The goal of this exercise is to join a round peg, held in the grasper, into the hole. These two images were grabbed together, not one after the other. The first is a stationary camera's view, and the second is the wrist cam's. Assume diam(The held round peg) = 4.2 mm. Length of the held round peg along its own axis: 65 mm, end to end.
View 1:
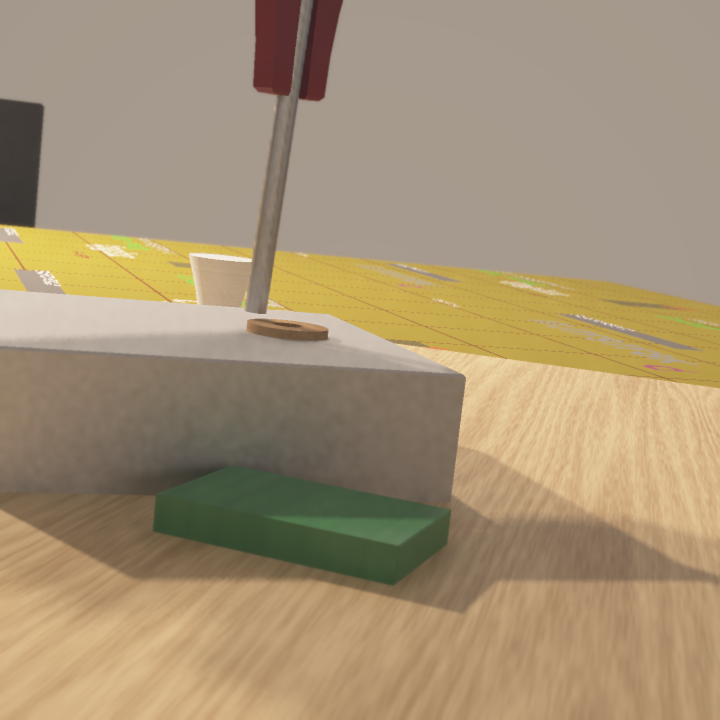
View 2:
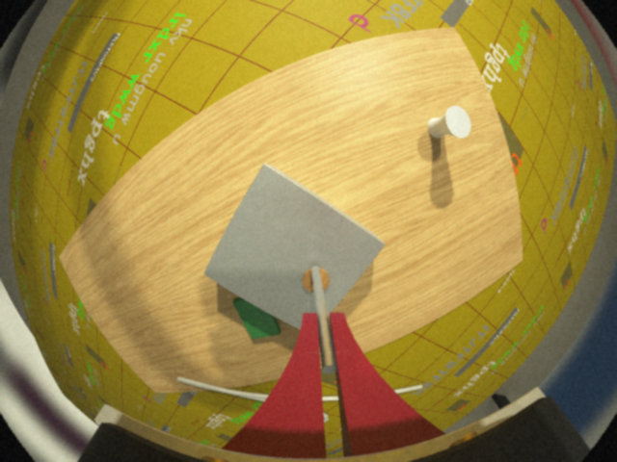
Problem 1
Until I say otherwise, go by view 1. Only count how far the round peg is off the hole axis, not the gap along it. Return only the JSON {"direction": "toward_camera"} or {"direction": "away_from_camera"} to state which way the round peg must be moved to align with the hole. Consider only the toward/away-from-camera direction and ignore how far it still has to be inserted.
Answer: {"direction": "toward_camera"}
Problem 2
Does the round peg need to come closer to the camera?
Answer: Yes.
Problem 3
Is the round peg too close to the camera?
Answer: No.
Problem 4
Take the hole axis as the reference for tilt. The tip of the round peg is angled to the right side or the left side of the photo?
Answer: It is angled to the left side.
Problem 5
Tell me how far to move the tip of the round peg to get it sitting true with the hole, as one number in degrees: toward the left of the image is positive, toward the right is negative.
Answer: -3°
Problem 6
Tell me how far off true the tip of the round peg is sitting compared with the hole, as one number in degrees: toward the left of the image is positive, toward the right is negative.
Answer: 3°
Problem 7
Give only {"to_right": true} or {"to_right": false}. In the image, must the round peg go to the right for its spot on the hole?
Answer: {"to_right": true}
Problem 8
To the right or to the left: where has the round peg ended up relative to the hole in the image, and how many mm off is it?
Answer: To the left, 6.2 mm
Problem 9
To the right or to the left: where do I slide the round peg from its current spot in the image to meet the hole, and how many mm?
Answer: To the right, 6.2 mm
